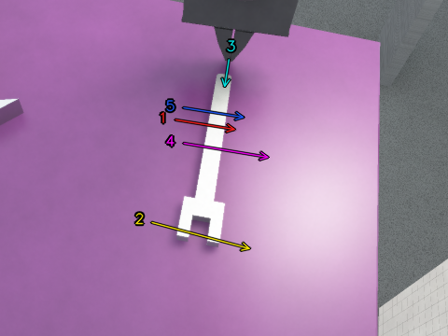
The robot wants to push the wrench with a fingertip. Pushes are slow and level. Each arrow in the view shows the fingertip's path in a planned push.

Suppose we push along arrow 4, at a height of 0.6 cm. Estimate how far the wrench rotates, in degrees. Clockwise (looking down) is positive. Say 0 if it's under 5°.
36
